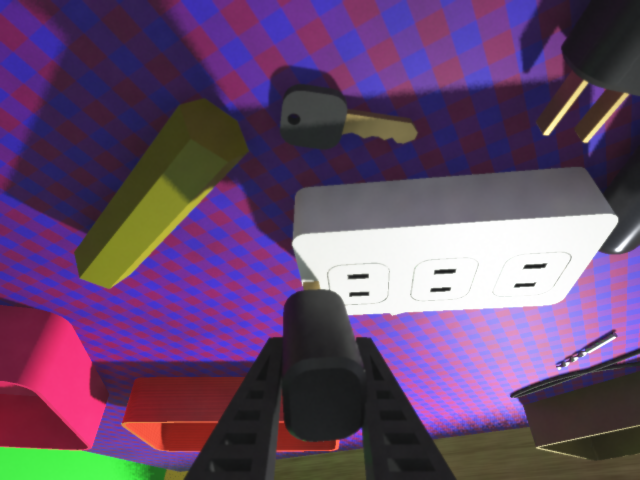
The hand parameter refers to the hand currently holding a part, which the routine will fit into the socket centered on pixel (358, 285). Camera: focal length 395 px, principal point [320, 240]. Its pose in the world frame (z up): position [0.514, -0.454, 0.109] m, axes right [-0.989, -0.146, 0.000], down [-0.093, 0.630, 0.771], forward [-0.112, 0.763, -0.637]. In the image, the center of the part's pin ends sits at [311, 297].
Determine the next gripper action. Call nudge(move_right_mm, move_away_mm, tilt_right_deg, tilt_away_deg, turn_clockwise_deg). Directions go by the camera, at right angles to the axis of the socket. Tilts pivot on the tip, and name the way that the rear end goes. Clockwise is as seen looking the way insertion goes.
nudge(18.8, -1.6, -6, 33, -6)

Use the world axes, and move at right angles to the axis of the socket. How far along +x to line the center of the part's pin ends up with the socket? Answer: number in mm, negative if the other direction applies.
-18

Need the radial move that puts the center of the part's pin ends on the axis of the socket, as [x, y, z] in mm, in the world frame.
[-18.1, -5.1, 0.0]

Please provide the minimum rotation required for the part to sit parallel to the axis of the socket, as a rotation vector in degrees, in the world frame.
[-33, 0, 0]

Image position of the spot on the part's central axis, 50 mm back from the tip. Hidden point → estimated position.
[322, 377]

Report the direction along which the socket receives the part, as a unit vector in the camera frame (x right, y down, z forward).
[0.00, -0.77, 0.64]

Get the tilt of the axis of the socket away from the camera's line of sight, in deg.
57°

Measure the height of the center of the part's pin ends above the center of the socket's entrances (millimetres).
4 mm

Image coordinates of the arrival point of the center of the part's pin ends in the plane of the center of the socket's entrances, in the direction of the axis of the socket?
[311, 288]

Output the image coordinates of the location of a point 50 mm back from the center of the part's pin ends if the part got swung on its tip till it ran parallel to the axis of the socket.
[309, 435]
